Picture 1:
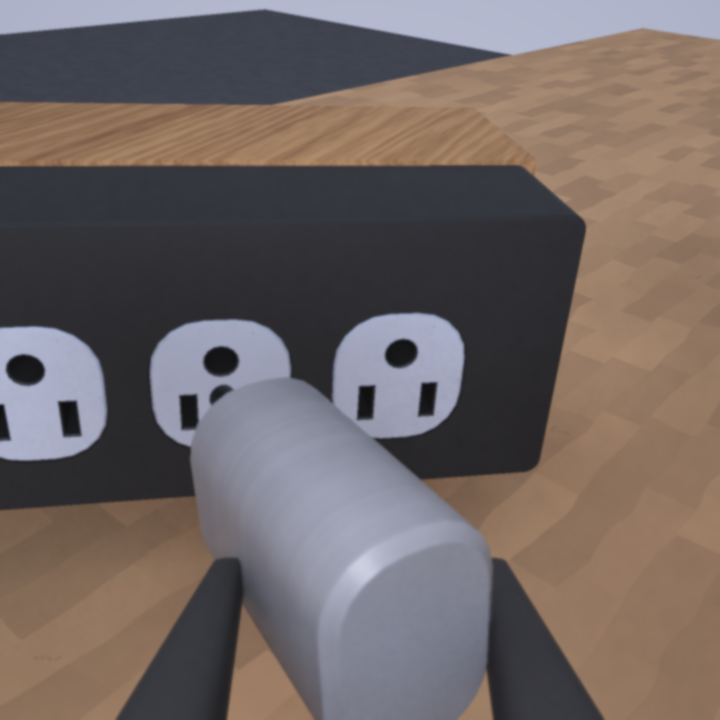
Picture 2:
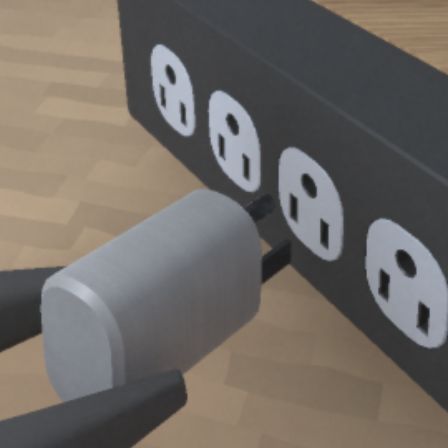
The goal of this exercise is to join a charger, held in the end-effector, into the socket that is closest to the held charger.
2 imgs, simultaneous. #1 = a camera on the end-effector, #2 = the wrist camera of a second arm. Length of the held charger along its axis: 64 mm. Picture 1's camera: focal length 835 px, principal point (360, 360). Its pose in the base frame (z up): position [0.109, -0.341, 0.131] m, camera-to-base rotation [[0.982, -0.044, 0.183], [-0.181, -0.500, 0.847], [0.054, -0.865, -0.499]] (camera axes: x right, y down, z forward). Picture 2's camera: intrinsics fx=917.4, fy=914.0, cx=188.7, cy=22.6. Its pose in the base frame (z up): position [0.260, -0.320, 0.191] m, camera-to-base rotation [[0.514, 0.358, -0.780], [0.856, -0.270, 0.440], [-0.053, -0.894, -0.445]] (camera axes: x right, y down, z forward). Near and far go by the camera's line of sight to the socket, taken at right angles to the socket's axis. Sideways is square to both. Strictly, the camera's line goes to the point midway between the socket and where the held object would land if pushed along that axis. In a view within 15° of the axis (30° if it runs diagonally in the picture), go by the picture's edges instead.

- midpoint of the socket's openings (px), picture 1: (222, 388)
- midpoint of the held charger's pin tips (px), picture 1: (224, 425)
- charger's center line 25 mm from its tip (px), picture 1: (281, 492)
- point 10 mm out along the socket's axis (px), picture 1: (224, 417)
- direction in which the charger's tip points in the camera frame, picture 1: [-0.48, -0.35, 0.80]
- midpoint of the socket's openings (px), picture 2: (308, 204)
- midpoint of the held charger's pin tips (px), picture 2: (268, 222)
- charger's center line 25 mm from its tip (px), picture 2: (203, 268)
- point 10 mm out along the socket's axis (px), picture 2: (276, 219)
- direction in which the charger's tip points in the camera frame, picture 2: [0.65, -0.26, 0.71]
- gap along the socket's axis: 12.3 mm
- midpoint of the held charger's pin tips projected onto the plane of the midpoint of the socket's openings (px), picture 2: (308, 204)
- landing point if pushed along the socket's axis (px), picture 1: (222, 388)
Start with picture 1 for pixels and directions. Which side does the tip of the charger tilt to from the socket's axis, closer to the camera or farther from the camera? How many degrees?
7 degrees farther
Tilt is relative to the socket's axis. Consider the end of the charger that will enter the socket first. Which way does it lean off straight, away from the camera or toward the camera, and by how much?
Away from the camera, 7°
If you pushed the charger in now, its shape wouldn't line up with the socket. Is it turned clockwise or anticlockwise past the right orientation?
It's turned anticlockwise past it.
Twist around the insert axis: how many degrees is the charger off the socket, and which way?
3°, counterclockwise
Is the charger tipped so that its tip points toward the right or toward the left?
Its tip points toward the left.
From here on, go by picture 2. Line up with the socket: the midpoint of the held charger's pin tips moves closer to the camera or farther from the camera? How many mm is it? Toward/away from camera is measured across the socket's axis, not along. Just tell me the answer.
0.0 mm
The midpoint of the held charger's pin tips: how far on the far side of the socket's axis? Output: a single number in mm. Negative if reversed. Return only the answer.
0.0
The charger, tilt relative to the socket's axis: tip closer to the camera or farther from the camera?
farther
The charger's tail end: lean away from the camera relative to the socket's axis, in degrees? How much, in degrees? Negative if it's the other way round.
-18
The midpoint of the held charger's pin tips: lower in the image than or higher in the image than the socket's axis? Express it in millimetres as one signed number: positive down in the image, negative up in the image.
0.0
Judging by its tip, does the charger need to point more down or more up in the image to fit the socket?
down
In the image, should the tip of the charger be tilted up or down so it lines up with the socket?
down
